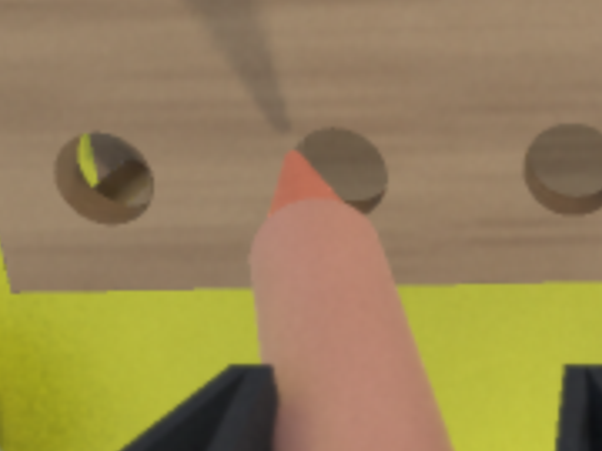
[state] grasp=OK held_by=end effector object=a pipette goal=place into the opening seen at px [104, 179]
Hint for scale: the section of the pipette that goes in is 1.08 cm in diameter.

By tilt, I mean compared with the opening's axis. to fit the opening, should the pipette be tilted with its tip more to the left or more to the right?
right
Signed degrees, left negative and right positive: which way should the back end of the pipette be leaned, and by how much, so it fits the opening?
-19°
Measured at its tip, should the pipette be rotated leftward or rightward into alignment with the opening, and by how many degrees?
Rightward, 19°
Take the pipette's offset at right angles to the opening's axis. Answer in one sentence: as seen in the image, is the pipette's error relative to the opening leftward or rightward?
Its error is rightward.
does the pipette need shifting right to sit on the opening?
no
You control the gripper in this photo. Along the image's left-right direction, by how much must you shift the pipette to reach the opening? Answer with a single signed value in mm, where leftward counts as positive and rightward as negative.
+24.8 mm
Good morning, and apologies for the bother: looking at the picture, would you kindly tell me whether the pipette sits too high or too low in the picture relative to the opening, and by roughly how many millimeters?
Too high, by 3.9 mm
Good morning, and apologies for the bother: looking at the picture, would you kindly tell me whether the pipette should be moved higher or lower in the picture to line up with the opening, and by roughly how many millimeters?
Lower, by 3.9 mm
